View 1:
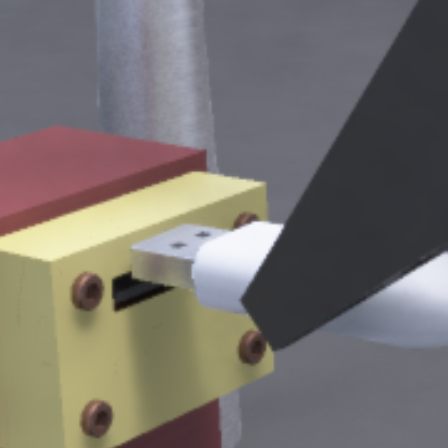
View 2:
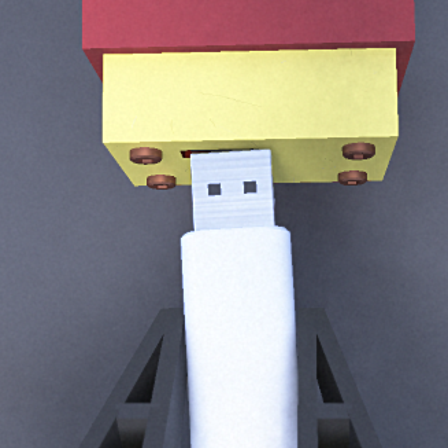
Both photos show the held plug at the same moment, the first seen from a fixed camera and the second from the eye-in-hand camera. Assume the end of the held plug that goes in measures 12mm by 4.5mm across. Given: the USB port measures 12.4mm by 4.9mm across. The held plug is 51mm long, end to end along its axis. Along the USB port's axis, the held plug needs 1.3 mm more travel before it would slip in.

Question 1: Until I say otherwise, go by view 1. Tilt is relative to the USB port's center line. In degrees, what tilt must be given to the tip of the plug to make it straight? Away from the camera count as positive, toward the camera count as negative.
+2°
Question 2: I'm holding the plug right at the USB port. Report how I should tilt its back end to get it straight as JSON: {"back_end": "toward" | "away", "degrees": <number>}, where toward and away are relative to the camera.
{"back_end": "toward", "degrees": 2}
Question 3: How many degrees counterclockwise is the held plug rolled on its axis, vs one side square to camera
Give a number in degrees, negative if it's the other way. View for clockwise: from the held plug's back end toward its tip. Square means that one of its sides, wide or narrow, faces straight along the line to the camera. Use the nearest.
22
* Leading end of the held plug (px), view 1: [158, 250]
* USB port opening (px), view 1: [143, 283]
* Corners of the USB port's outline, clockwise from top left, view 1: [111, 278], [173, 254], [175, 288], [113, 313]
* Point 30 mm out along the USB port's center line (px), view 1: [321, 323]
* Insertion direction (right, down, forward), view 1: [-0.78, -0.17, 0.60]
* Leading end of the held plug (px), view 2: [231, 154]
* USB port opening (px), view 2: [221, 153]
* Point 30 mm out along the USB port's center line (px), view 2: [223, 347]
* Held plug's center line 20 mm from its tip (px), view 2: [238, 286]
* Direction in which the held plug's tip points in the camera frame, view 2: [-0.06, -0.99, 0.11]
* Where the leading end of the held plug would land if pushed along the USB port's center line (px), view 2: [231, 145]
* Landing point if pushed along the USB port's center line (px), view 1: [151, 248]
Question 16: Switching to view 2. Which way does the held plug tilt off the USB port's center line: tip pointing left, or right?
Left
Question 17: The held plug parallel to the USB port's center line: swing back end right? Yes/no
No
